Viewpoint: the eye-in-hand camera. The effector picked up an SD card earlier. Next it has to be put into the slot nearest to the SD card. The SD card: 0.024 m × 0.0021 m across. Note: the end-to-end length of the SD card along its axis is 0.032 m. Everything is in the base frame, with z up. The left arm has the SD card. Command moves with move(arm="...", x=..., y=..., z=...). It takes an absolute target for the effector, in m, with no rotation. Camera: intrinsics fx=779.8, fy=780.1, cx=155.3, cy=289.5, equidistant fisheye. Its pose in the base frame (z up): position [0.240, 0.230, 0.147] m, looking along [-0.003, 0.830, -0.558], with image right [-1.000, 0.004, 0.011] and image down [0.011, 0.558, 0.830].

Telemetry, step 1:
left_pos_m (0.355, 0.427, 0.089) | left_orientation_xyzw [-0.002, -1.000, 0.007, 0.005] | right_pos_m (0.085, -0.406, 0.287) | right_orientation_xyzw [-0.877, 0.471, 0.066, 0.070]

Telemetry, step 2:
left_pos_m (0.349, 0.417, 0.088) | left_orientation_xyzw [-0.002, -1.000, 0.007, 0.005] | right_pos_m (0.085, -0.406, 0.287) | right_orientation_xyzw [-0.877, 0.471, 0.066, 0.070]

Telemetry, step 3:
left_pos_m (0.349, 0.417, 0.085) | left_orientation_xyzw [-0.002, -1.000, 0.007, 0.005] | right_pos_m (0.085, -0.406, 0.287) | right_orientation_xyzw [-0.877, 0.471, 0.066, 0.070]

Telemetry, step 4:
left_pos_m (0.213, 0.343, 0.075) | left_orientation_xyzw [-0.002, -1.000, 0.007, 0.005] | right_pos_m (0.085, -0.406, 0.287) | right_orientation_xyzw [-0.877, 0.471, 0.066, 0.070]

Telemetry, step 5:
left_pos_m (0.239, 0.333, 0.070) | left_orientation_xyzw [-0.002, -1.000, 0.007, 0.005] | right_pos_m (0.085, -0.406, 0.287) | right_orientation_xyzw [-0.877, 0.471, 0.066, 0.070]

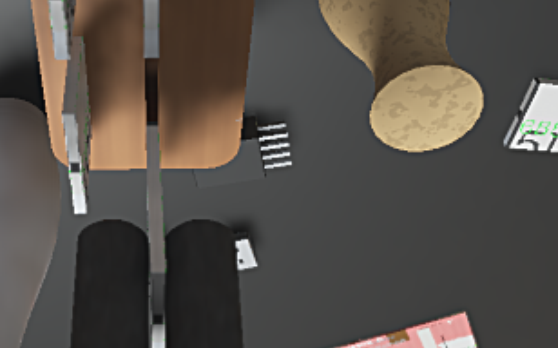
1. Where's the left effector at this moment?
(0.239, 0.333, 0.070)
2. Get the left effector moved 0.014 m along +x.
move(arm="left", x=0.253, y=0.333, z=0.070)
